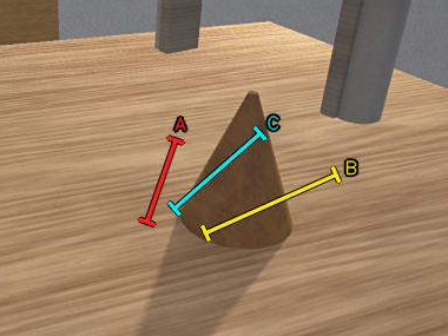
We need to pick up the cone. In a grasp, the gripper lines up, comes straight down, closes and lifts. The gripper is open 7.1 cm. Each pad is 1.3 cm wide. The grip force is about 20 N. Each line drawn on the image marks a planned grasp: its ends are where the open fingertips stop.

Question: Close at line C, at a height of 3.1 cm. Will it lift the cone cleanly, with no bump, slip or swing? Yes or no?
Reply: Yes
